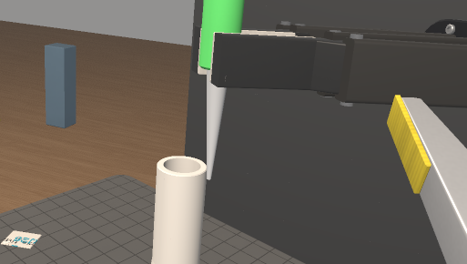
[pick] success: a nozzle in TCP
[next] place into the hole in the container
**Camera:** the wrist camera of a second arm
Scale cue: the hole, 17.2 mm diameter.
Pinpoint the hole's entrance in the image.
[182, 165]

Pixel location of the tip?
[208, 178]

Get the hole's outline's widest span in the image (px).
37

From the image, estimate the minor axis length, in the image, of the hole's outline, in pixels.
15

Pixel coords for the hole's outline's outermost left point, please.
[163, 163]

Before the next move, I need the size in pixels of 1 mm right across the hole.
2.2

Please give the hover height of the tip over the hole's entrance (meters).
0.0002

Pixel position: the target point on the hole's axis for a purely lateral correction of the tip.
[182, 164]

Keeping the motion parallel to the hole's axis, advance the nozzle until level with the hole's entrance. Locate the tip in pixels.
[208, 179]

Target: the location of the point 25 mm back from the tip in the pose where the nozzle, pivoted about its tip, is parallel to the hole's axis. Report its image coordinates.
[213, 124]

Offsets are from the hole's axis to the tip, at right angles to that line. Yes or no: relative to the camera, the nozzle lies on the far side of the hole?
No

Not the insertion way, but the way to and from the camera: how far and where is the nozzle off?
13.1 mm too close to the camera

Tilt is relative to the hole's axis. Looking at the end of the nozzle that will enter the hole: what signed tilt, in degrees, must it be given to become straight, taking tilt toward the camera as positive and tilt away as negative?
-3.4°

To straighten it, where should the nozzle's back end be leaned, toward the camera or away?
It should be leaned toward the camera.
